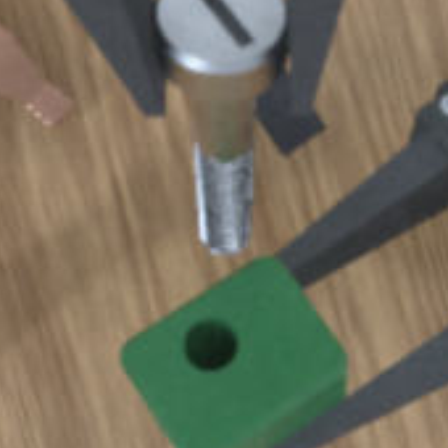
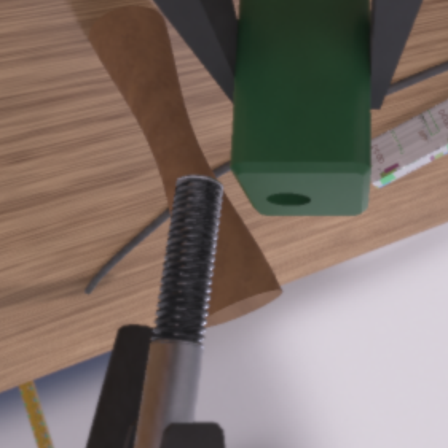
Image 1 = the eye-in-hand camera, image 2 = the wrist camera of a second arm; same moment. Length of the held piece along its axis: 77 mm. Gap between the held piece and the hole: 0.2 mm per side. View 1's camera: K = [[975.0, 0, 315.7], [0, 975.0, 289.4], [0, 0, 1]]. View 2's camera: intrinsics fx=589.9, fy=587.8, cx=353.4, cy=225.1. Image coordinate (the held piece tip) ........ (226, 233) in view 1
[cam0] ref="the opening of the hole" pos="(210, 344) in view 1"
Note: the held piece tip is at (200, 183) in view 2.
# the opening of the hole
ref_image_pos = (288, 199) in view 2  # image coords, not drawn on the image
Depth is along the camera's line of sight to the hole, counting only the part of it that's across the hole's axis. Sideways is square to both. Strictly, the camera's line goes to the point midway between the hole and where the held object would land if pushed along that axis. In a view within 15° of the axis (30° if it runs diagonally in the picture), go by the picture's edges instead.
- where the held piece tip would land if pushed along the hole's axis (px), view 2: (200, 179)
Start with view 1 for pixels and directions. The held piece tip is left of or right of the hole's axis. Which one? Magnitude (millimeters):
right, 11.9 mm
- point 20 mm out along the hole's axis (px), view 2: (286, 270)
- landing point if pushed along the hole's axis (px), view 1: (226, 235)
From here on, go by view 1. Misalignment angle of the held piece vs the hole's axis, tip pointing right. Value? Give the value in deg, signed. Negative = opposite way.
-7
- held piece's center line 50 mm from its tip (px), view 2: (171, 389)
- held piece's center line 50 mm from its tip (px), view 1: (223, 109)
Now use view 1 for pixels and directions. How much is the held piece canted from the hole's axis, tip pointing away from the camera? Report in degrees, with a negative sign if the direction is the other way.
-4
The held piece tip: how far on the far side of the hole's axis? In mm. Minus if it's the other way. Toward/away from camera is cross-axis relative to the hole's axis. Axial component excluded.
23.8
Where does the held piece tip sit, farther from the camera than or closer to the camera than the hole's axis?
farther
